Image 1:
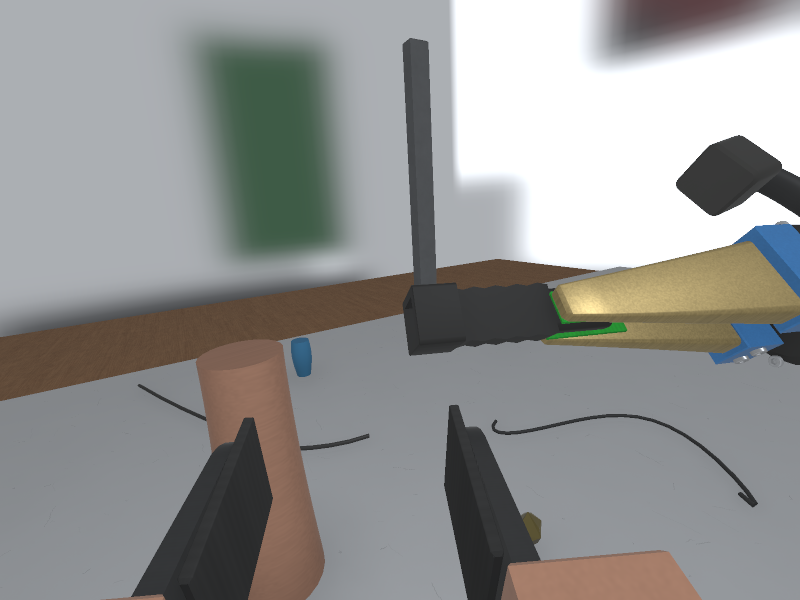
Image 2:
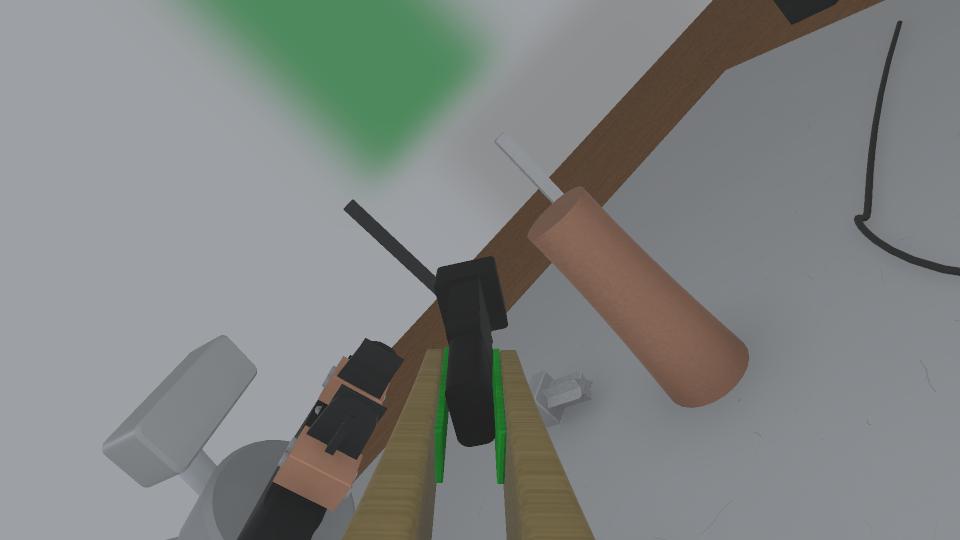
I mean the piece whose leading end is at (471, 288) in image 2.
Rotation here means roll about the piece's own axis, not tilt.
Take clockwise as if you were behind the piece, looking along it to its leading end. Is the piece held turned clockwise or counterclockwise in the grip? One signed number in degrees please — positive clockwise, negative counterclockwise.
-13.6
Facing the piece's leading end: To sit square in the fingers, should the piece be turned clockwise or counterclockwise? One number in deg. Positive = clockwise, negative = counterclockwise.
-13.6
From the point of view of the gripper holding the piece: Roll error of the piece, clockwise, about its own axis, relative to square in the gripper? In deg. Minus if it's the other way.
-13.6
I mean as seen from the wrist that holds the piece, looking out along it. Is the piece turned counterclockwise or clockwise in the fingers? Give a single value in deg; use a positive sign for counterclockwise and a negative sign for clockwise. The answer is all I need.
13.6
